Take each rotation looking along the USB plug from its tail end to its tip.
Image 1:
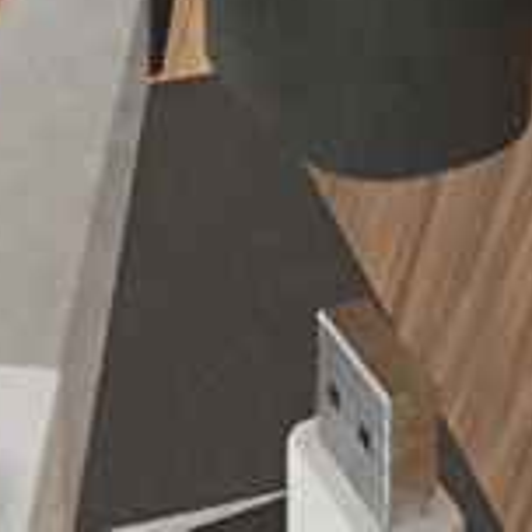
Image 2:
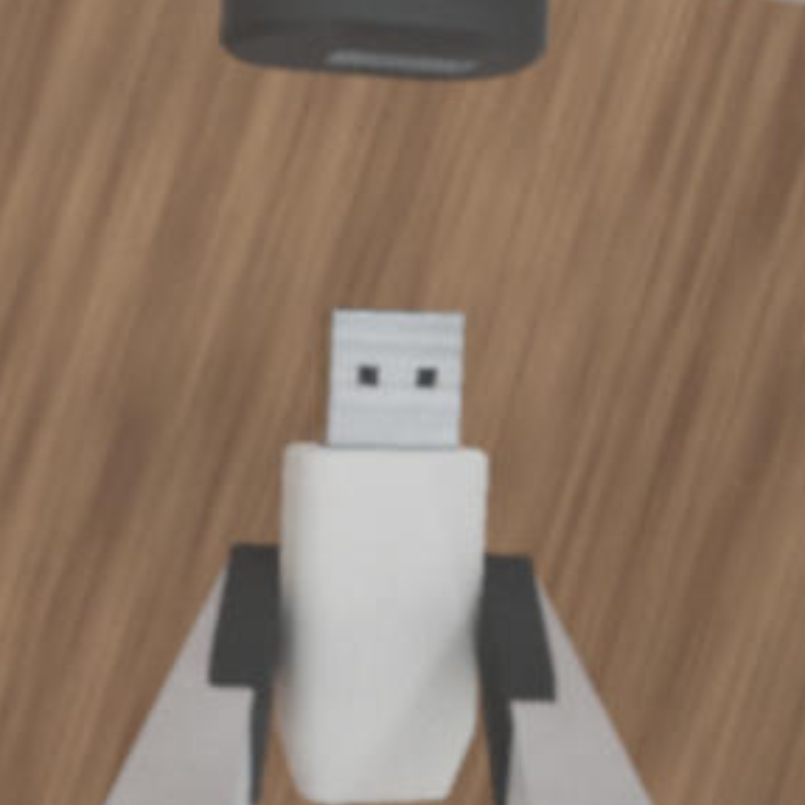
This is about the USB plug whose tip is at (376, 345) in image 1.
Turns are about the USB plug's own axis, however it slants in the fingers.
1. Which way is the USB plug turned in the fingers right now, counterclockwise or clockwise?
clockwise
